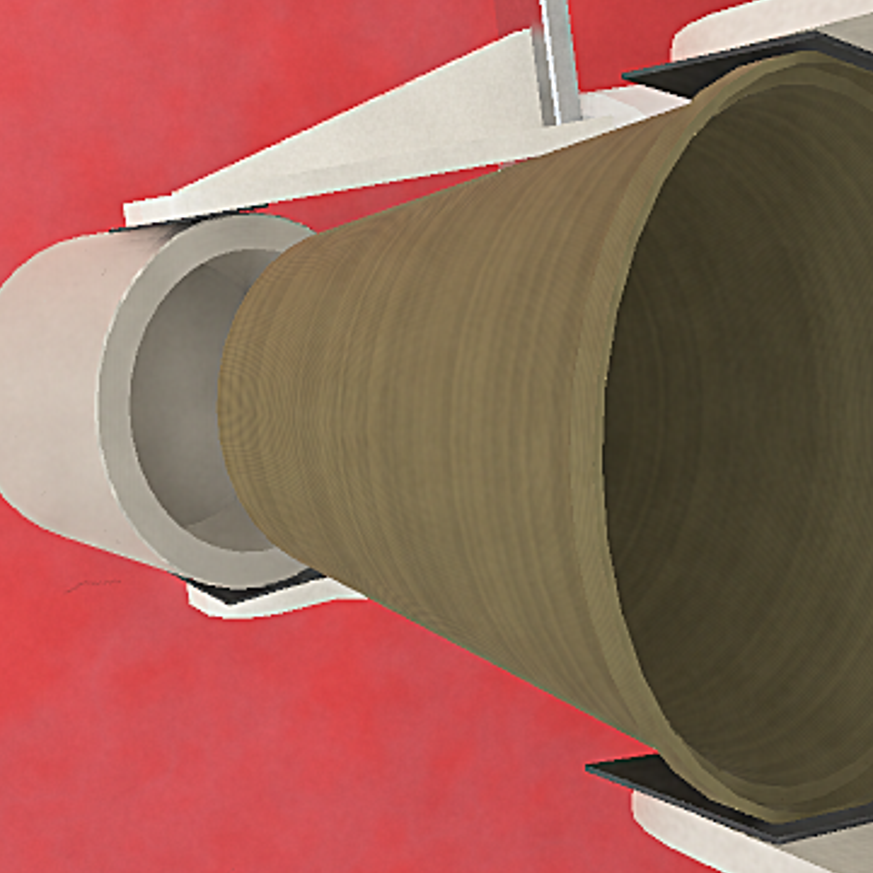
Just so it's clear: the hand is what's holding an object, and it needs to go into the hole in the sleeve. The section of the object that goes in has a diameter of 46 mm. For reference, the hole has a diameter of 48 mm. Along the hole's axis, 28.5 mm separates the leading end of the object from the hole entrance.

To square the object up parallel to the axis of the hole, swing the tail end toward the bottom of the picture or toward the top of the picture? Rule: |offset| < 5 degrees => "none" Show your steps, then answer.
Leading end at (356, 399)
50 mm back along its center line: (720, 425)
If it were straight, that would be at (720, 425)
The difference has a component of 0.0 px toward the bottom of the picture
At about 10.48 px/mm, that's 0.0 / 10.48 = 0.0 mm
Its tail end leans asin(0.0 / 50) = 0° that way
=> none
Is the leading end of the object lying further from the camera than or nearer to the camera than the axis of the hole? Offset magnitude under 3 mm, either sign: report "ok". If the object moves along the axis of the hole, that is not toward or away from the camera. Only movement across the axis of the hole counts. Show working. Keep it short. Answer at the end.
Leading end at (356, 399), hole at (258, 400)
Gap along the axis ≈ 28.5 mm
Pushed straight in, it lands at (230, 389)
Its miss has a component of 29.6 px nearer to the camera
Scale that way ≈ 5.12 px/mm
Offset = 29.6 / 5.12 = 5.8 mm
=> nearer
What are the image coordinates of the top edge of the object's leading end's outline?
(368, 229)
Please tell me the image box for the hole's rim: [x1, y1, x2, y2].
[129, 248, 372, 551]
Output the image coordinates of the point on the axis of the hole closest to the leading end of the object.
(388, 410)
